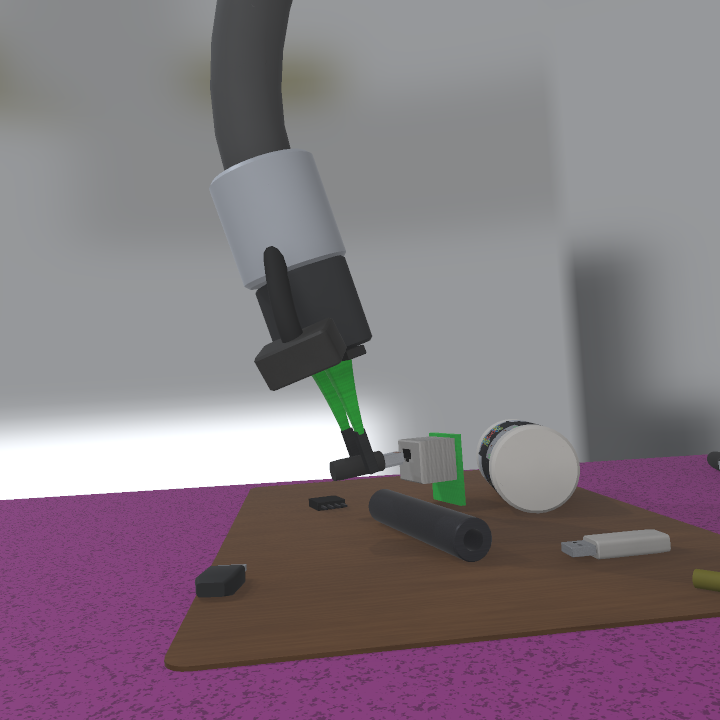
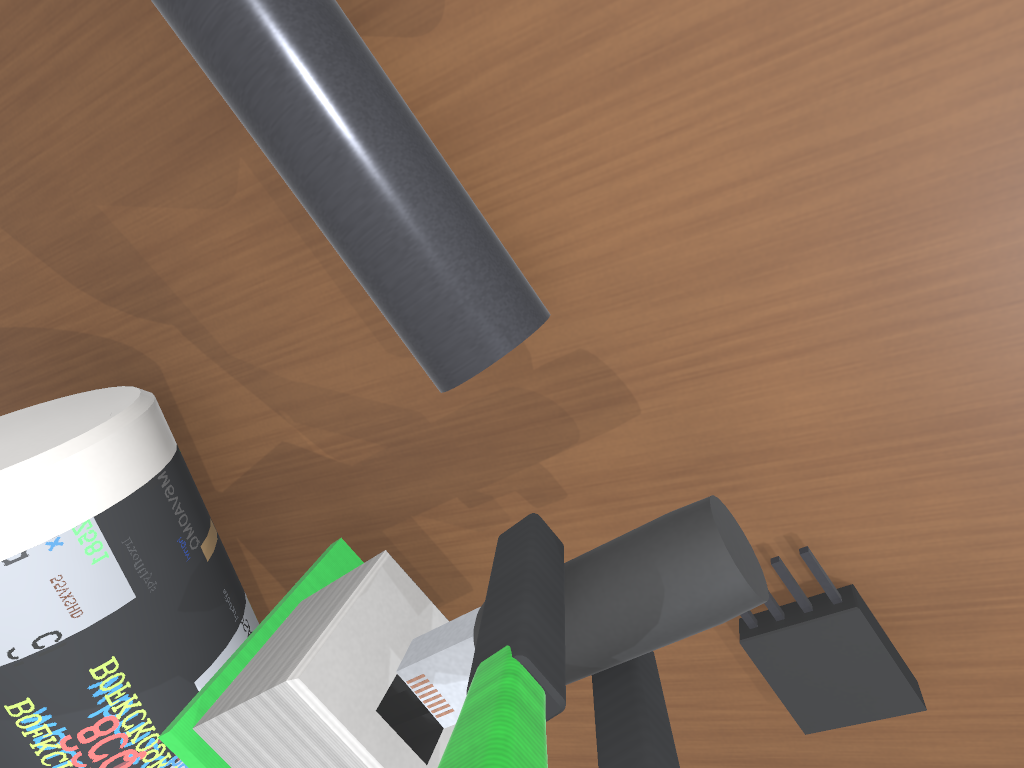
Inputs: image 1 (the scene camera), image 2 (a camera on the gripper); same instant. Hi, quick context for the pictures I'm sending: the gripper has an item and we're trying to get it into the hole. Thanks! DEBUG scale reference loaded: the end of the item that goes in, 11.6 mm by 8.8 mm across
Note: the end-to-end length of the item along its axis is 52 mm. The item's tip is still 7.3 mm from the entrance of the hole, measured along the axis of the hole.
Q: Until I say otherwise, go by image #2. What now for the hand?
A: Swing the item's rear end 7° to the near side, pivoting on its tip. Shift the item 3.8 mm toward the bottom of the picture and 1.8 mm to the far side. Then push it straight in.
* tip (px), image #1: (400,456)
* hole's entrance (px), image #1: (406,453)
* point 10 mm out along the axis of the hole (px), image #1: (394,455)
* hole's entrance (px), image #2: (411,718)
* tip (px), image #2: (426,683)
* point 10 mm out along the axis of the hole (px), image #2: (454,701)
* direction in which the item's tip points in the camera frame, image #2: [-0.78, 0.50, 0.37]
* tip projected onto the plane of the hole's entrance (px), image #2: (396,696)
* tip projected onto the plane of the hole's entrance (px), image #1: (409,455)
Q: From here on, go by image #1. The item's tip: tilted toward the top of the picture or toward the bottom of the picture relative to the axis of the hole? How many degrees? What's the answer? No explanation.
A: up, 6°
